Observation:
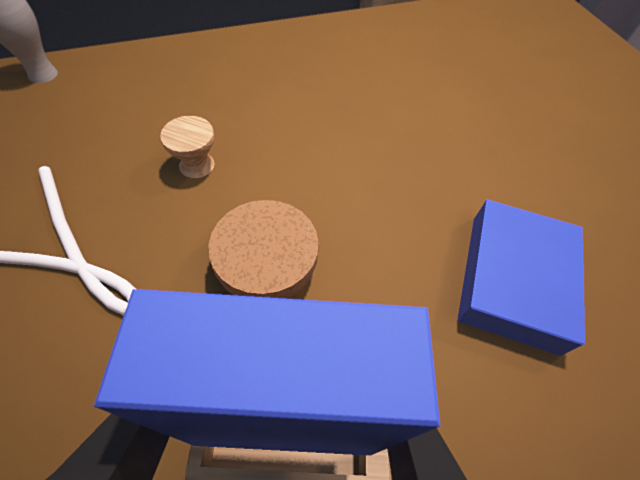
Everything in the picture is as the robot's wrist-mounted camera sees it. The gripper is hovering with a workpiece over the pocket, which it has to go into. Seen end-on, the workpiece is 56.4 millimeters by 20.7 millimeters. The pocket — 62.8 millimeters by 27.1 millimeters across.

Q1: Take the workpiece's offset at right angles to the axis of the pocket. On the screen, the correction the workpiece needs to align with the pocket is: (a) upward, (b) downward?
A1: (b) downward

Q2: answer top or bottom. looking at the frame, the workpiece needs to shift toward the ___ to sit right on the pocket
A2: bottom

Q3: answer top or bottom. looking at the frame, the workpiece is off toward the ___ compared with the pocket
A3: top
